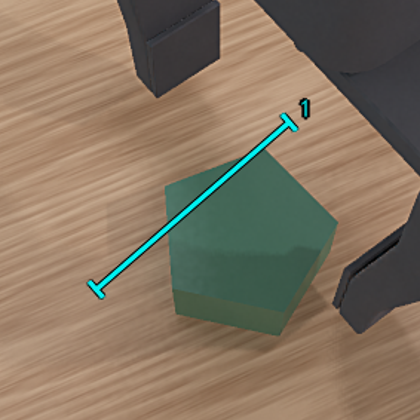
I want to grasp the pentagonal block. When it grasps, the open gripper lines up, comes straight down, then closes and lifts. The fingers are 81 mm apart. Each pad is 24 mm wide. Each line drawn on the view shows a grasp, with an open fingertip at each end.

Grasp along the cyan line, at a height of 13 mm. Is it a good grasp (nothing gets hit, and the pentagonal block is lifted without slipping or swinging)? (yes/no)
yes
